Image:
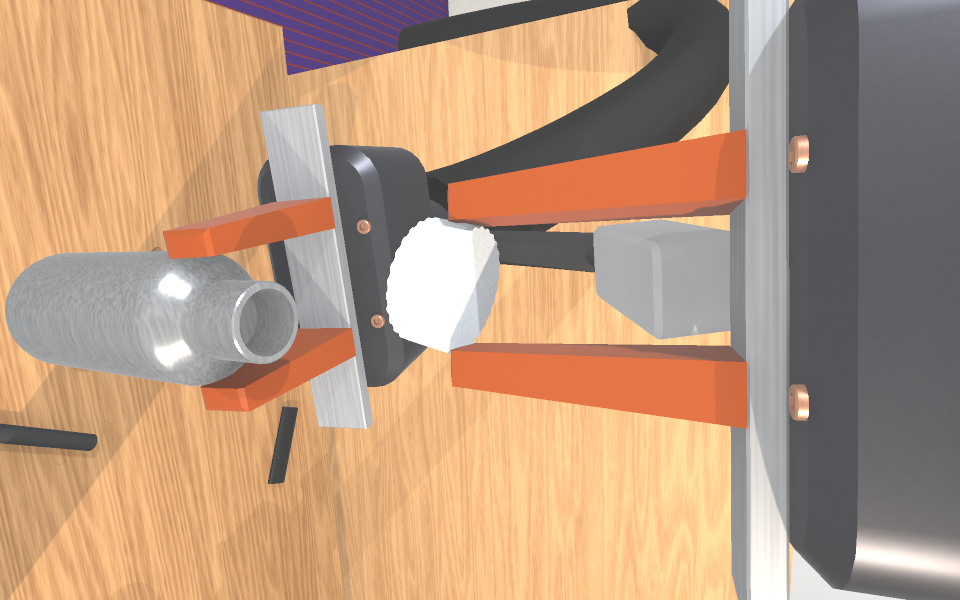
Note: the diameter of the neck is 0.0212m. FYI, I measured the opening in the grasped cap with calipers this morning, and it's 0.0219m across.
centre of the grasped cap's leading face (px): [425, 279]
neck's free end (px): [268, 322]
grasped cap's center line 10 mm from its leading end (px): [465, 290]
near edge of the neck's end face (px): [234, 322]
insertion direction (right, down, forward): [-0.90, -0.03, 0.43]
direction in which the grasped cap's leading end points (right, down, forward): [-0.88, -0.23, 0.42]
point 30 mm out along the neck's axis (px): [363, 329]
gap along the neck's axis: 47 mm
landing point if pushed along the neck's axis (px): [266, 277]
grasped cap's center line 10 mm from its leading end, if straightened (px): [466, 280]
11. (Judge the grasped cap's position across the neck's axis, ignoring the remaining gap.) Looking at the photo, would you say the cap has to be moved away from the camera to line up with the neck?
Yes
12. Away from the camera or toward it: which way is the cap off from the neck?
toward
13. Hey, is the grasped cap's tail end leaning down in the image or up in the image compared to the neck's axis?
down
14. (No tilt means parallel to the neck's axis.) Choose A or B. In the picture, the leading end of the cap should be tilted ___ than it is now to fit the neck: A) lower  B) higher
A
